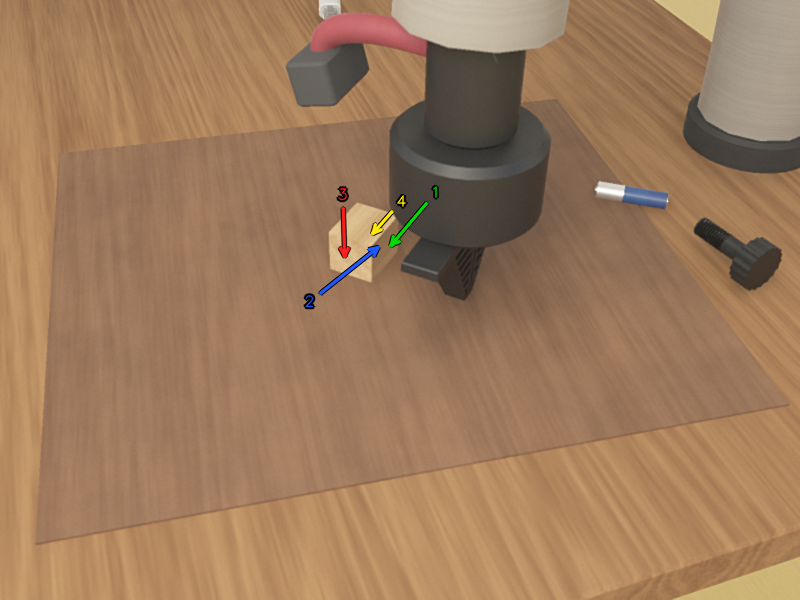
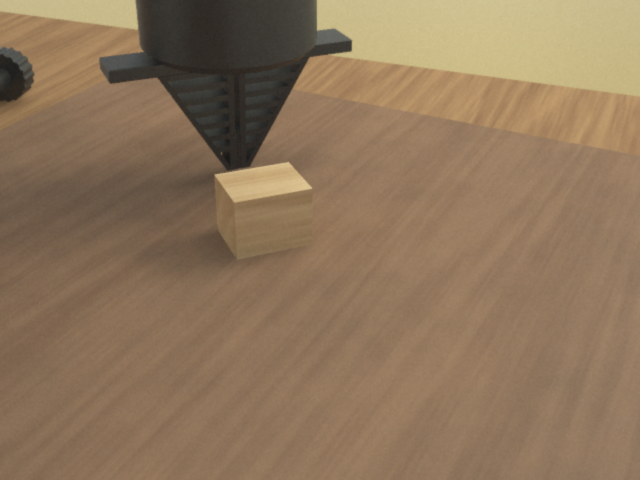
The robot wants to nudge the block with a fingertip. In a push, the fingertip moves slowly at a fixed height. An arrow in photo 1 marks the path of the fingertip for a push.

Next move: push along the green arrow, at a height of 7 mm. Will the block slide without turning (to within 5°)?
No.
